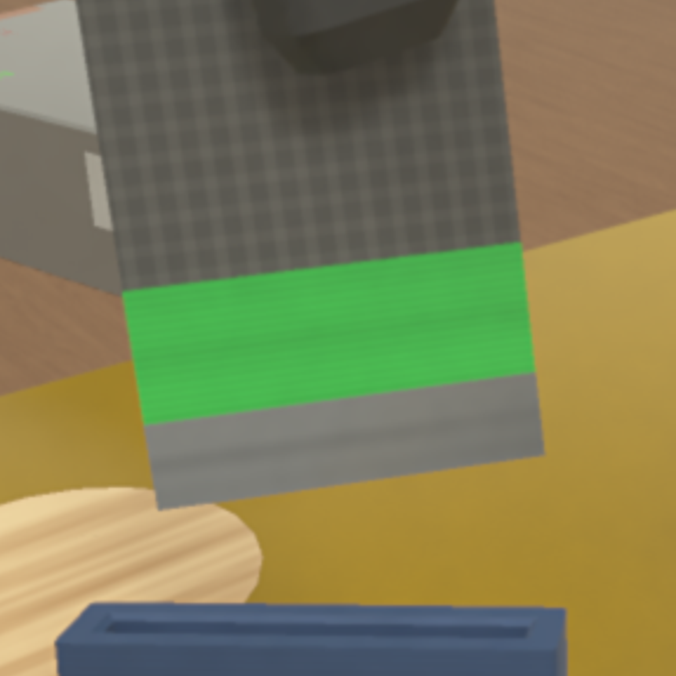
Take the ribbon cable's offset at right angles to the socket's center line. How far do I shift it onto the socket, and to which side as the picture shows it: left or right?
2 mm to the left
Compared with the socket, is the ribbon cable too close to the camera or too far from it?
Too far
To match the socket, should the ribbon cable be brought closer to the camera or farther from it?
Closer
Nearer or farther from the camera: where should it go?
nearer
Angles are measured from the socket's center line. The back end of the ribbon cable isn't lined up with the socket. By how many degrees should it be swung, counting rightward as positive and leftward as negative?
+5°
